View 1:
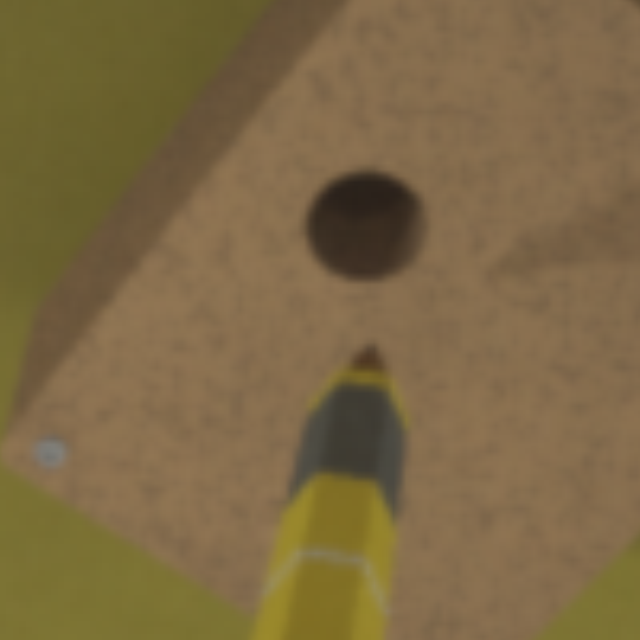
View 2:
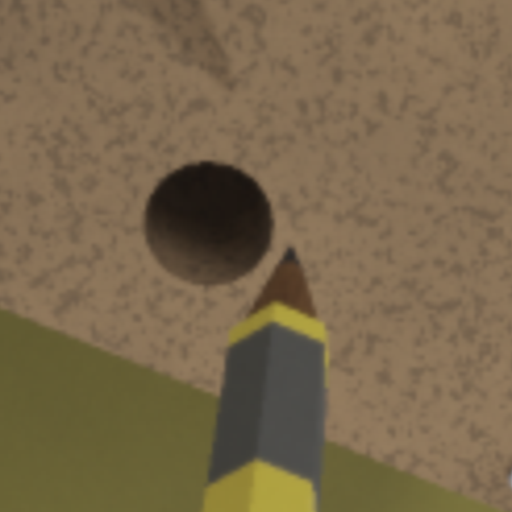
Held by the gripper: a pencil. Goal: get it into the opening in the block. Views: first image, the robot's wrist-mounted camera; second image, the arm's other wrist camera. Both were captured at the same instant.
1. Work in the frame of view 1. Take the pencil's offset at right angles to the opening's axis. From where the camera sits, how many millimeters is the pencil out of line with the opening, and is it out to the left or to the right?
1 mm, to the left

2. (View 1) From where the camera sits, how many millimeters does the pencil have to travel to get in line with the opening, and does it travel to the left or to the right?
1 mm, to the right

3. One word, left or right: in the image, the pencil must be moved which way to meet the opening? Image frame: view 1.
right

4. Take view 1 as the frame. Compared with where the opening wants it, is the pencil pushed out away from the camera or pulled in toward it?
Pushed out

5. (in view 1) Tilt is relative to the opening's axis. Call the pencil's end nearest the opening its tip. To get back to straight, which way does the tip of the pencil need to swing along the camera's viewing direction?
Toward the camera

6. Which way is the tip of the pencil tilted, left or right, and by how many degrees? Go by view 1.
Right, 5.4 degrees
